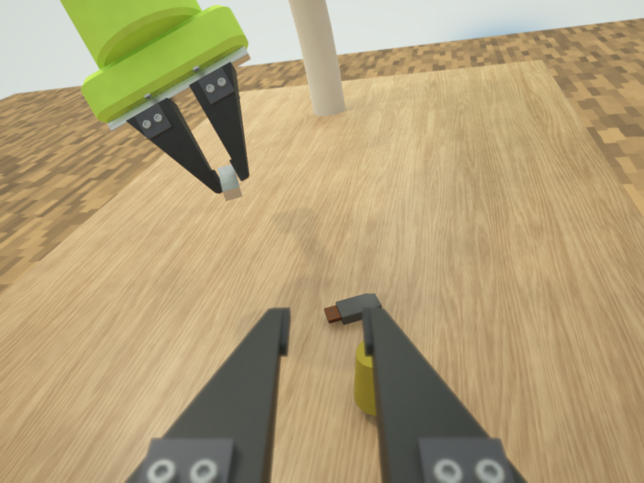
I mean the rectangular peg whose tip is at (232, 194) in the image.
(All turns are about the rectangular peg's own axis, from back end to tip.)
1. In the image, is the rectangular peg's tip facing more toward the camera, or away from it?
Toward
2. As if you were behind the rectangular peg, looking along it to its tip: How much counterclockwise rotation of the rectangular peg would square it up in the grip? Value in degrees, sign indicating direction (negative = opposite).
-15
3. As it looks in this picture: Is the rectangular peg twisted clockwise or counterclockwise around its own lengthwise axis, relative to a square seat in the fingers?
Clockwise
